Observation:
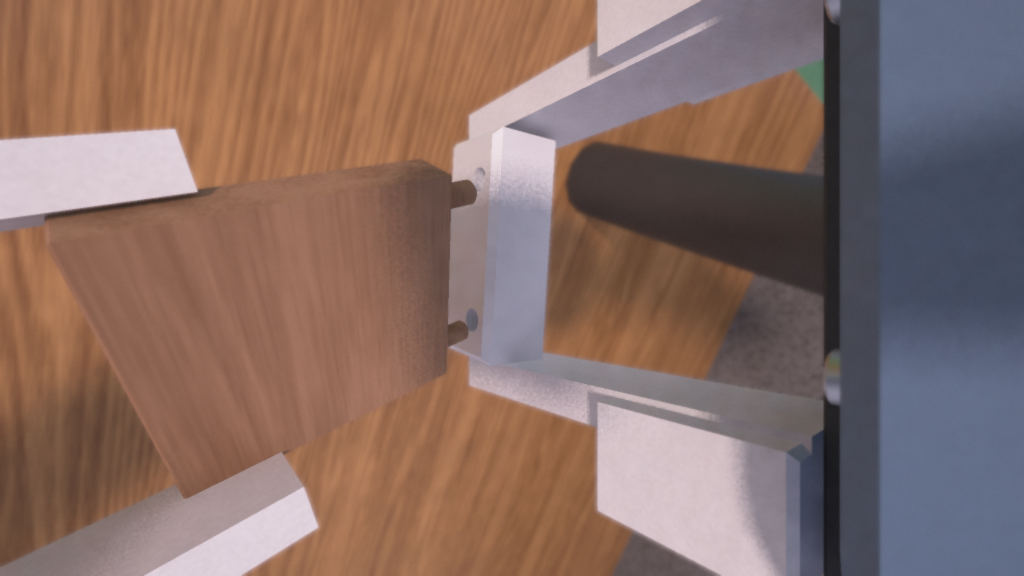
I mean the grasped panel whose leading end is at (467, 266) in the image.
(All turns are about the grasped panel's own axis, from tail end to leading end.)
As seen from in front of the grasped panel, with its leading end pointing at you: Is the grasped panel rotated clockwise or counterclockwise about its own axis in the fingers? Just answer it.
Counterclockwise
